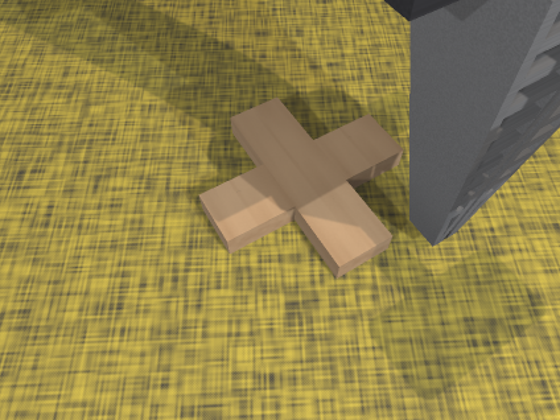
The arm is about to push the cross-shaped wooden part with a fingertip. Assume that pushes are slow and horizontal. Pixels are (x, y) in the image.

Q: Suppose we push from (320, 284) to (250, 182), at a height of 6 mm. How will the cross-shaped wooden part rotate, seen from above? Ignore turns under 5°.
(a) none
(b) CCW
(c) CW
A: c
